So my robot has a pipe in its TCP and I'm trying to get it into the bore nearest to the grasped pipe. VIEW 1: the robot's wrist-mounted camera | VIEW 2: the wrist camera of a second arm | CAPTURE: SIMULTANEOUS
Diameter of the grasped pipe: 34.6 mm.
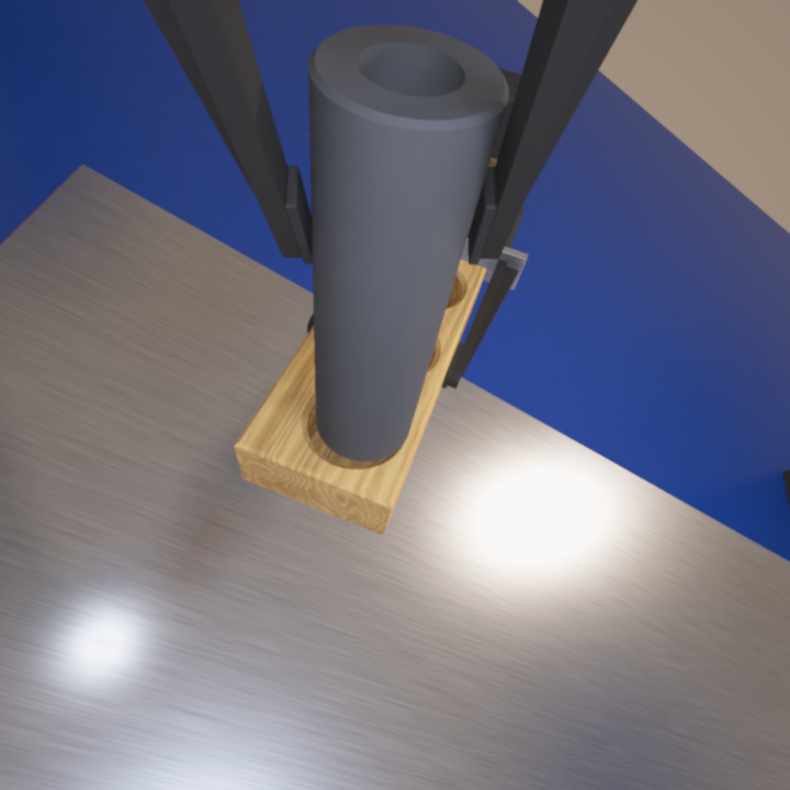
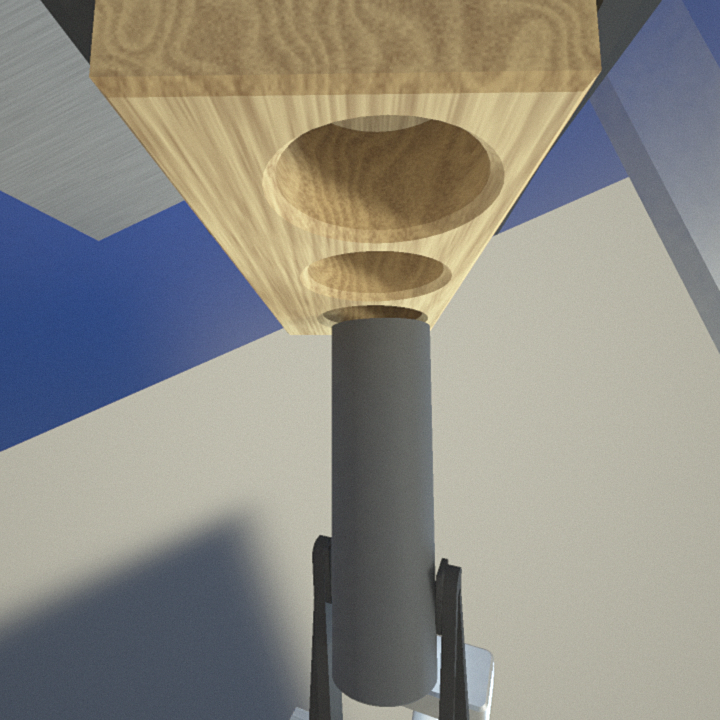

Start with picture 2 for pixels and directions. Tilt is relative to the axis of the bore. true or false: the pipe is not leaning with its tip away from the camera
true
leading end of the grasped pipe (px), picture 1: (363, 418)
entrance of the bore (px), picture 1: (355, 422)
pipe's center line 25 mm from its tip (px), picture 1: (369, 378)
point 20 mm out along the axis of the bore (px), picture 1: (359, 389)
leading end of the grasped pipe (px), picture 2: (380, 327)
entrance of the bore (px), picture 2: (372, 320)
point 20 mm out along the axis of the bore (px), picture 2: (372, 376)
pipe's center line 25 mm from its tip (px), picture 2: (381, 398)
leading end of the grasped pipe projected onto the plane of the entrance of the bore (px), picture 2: (380, 319)
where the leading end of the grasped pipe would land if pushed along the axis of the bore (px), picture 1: (363, 423)

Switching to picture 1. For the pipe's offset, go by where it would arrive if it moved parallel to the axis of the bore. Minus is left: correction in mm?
-2.9 mm

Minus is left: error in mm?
2.9 mm
